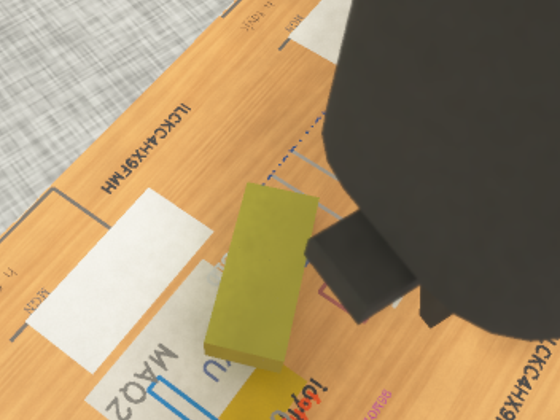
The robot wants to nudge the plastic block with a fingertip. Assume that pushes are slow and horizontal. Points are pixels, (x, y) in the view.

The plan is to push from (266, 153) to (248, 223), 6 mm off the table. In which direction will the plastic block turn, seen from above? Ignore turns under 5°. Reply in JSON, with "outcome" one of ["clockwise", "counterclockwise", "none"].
{"outcome": "counterclockwise"}

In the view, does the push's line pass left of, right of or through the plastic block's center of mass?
Left of it

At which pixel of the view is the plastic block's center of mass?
(263, 274)

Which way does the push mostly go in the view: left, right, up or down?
down
